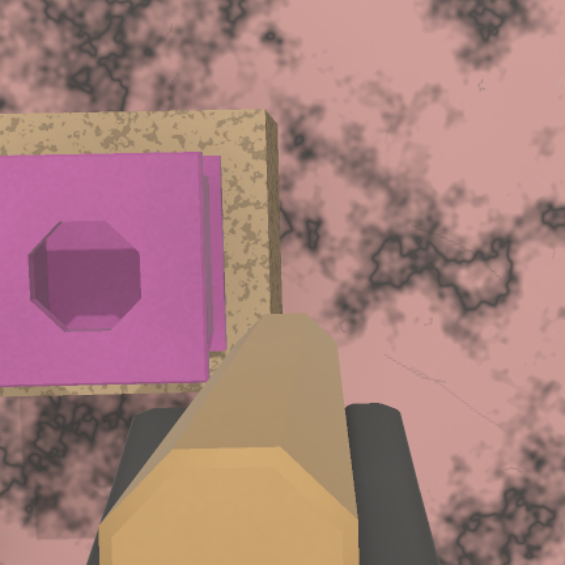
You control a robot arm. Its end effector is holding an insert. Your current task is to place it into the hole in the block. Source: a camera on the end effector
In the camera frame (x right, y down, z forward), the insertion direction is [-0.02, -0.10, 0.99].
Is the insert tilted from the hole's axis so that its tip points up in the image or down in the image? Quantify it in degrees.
3 degrees down
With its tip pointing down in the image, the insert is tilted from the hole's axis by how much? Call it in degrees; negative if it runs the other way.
3
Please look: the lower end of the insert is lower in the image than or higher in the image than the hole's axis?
lower
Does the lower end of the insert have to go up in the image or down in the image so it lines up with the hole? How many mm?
13 mm up
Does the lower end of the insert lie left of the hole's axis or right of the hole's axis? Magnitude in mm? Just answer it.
30 mm right
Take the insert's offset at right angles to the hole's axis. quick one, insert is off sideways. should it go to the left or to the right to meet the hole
to the left
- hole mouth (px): (84, 276)
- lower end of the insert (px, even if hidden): (286, 363)
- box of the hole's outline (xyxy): [28, 220, 141, 331]
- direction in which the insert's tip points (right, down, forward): [-0.01, -0.05, 1.00]
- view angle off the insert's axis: 8 degrees
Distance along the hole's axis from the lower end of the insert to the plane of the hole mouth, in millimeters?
Can't tell exactly when looking along the axis: roughly 0 to 13 mm. A side view would settle it.
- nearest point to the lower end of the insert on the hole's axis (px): (80, 278)
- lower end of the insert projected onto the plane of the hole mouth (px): (287, 360)
